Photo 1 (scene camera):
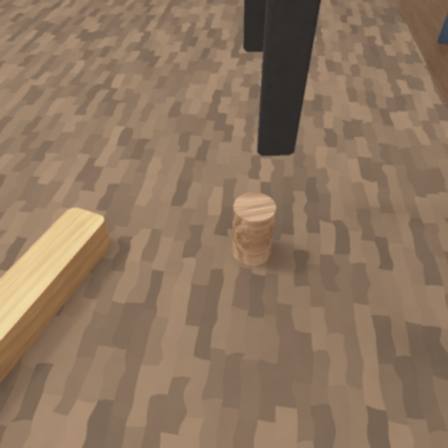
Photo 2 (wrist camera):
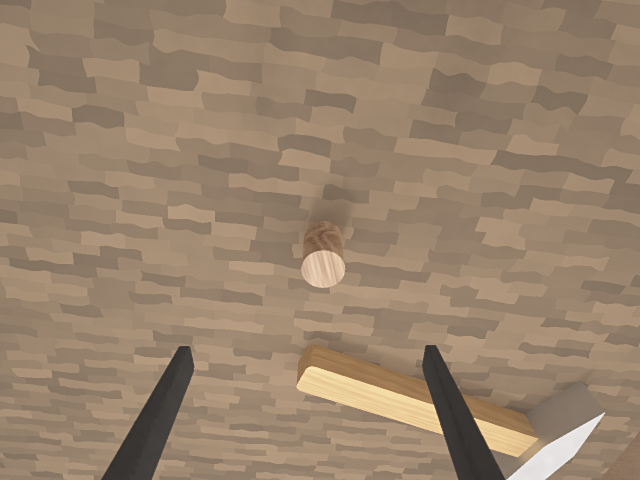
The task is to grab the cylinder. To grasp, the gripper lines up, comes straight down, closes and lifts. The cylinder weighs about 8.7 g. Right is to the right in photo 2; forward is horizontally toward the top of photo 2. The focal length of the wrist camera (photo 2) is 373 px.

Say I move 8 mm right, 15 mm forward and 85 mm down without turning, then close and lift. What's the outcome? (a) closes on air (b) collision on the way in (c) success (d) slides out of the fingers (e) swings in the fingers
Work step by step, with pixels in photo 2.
Open fingertips: (249, 223) and (403, 222)
Their height above the table: 13 mm
Way in: clear.
The fingers overlap it by 23 mm from their tips.
They meet a corner or a slope.
That's too steep for friction to hold.
Answer: d

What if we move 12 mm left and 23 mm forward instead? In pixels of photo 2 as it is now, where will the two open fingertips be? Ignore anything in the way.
(146, 307) and (397, 306)

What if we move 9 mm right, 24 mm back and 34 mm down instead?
(240, 342) and (418, 341)

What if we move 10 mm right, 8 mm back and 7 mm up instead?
(217, 387) and (452, 386)

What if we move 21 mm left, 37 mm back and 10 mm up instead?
(146, 446) and (363, 445)

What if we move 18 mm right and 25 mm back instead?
(248, 402) and (461, 401)

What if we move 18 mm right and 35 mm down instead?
(256, 298) and (443, 298)

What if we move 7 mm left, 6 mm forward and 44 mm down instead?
(205, 277) and (387, 277)
